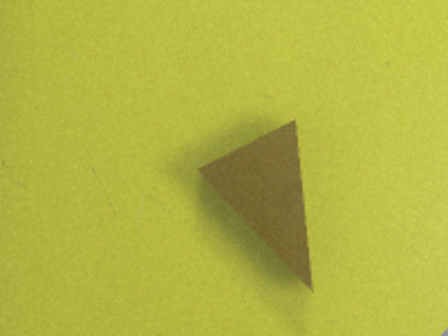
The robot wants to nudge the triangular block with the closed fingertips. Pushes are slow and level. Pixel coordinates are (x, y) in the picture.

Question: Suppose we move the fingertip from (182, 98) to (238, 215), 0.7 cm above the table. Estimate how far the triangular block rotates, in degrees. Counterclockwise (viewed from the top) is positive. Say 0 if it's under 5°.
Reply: 33
